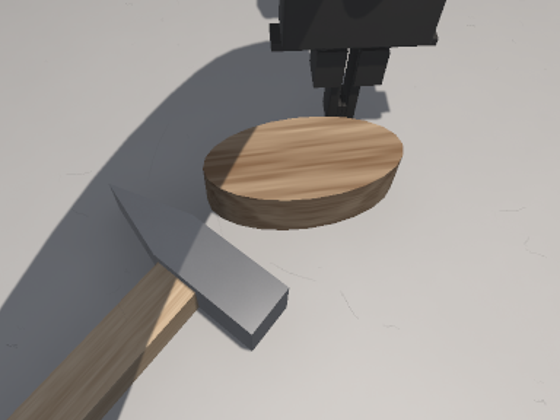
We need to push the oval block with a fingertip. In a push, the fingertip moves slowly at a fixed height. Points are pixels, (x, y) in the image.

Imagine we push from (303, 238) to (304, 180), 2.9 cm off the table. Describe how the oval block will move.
It slides along with almost no turn.
